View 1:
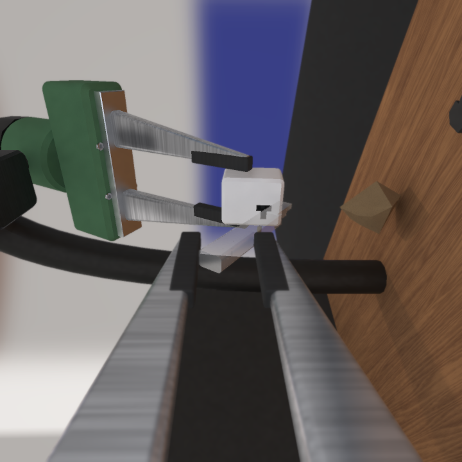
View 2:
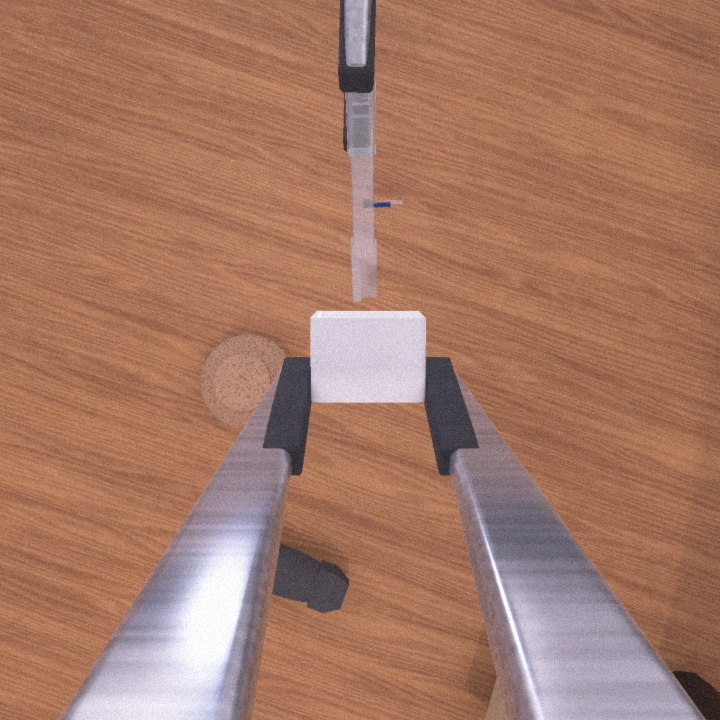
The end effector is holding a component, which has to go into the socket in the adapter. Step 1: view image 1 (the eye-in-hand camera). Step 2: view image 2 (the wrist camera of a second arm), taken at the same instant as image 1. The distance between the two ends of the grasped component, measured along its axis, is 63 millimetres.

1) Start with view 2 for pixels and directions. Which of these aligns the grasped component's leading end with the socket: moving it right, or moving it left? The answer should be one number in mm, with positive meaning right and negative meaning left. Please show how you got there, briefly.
Tip at (364, 295), socket at (383, 313)
Gap along the axis ≈ 5.3 mm
Pushed straight in, it lands at (364, 314)
Its miss has a component of 18.6 px left
Scale that way ≈ 3.6 px/mm
Offset = 18.6 / 3.6 = 5.2 mm
So: 5.2
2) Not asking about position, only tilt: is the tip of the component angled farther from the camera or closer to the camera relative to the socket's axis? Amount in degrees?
30 degrees farther
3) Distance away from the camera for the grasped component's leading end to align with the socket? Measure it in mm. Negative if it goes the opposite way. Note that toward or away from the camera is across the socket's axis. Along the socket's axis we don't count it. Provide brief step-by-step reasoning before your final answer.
View 2: tip at (364, 295), socket at (383, 313)
View 1: tip at (284, 208), socket at (263, 212)
Let g be the gap along the axis, d the offset away from view 2's camera, and s the offset to the right in view 2
s ≈ -5.2 mm
In view 2 it looks 5.0 mm out along the axis: 1.0 g - 0.03 d = 5.0
In view 1 it looks 10.8 mm across the axis (right is positive): 0.99 d - 0.17 s = 10.8
Solving: g = 5.3 mm, d = 10.0 mm
So: -10.0
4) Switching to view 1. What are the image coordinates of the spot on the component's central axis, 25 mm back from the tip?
(261, 225)
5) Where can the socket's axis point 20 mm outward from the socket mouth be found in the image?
(265, 229)
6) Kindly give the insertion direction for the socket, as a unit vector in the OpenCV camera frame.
[0.06, -0.46, 0.89]
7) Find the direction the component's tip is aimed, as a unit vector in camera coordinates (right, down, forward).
[0.55, -0.35, 0.75]
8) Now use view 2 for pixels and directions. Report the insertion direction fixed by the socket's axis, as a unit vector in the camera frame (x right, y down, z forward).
[0.00, 1.00, 0.07]
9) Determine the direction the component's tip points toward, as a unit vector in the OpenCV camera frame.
[0.03, 0.83, 0.56]
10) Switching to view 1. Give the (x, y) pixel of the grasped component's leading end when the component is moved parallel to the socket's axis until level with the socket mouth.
(284, 204)
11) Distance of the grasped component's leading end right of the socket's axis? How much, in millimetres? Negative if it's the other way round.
11.0
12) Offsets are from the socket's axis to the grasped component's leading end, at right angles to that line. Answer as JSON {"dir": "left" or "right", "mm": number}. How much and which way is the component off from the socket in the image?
{"dir": "right", "mm": 11.0}
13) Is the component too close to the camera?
Yes.
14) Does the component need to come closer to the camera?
No.
